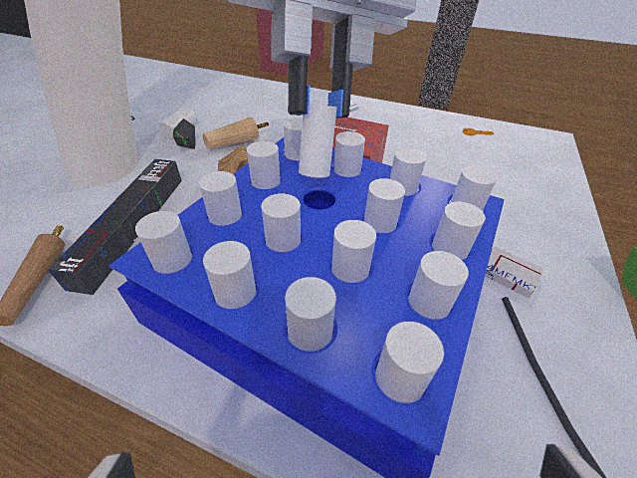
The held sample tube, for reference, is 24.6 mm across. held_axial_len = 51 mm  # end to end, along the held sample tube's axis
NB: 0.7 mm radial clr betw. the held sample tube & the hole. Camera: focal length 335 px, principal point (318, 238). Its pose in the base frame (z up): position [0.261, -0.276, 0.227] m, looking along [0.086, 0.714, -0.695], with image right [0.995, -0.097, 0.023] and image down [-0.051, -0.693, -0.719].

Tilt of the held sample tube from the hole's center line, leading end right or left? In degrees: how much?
left, 4 degrees
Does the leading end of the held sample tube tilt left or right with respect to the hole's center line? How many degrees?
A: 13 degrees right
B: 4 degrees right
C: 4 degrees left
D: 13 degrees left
C
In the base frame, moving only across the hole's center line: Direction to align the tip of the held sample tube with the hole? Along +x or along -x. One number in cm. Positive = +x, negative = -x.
0.34
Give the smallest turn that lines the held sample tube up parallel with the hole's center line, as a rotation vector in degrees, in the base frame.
[21, -6, 0]
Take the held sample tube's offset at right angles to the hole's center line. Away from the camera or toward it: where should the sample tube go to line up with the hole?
Toward it
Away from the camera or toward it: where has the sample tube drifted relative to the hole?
Away from it
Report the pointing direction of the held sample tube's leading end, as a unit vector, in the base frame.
[-0.11, -0.36, -0.93]
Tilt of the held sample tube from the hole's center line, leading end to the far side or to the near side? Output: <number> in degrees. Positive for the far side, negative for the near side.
-22
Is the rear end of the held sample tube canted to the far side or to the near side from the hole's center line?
far side
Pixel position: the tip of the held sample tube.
(314, 174)
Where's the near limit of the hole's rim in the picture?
(319, 208)
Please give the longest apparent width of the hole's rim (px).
33 px
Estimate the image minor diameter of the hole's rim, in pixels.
20 px
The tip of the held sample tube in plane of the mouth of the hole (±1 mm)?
no
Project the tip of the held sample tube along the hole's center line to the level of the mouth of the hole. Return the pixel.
(313, 189)
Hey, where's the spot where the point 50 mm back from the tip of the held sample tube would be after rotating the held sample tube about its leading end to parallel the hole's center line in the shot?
(315, 112)
